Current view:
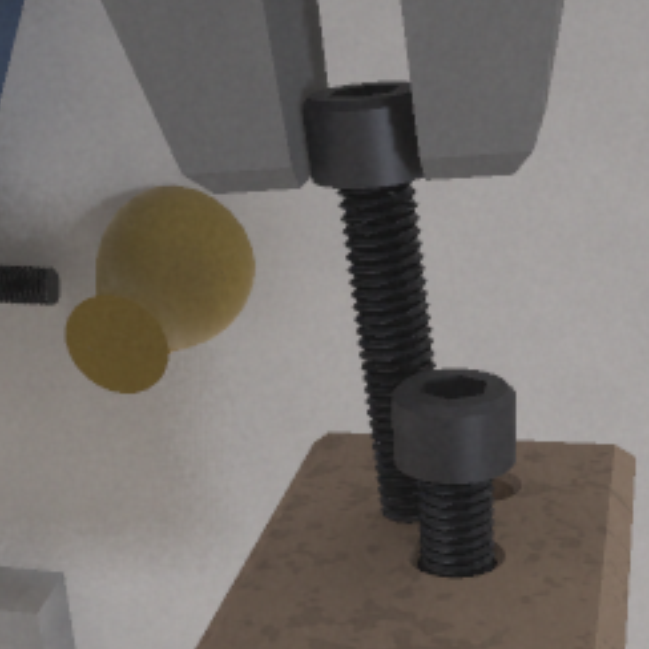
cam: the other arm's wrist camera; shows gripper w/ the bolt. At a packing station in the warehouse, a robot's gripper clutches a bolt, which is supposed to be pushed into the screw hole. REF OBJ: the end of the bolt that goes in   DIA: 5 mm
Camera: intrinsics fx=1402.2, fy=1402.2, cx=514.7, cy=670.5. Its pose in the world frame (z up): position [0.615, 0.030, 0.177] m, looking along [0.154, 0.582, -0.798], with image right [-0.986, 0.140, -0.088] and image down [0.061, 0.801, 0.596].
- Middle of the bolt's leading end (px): [416, 509]
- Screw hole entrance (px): [477, 484]
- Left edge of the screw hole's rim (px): [441, 484]
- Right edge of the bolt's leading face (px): [450, 506]
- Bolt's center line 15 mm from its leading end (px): [389, 297]
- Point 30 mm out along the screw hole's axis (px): [474, 39]
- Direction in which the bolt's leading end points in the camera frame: [0.08, 0.85, 0.51]
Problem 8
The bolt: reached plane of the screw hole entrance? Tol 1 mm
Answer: Yes
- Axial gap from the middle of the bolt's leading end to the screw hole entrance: 0.3 mm
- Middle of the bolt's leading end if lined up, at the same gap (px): [477, 480]
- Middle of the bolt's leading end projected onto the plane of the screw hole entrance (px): [416, 513]
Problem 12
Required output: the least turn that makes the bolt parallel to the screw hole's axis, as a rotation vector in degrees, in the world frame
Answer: [0, 0, -5]
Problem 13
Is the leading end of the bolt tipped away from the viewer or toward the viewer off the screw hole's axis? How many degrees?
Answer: 1° toward
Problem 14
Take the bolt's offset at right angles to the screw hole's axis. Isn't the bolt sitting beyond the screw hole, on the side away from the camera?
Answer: No
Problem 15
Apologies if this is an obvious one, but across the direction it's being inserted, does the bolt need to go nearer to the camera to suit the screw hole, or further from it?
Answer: further
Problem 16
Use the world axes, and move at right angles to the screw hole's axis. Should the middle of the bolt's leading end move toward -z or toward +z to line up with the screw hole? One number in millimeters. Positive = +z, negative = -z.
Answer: -5.5
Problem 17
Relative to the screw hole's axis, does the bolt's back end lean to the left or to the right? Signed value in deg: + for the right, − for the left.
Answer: -5
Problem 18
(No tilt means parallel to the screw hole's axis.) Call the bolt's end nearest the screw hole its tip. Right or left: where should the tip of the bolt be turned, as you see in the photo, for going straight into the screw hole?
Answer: left
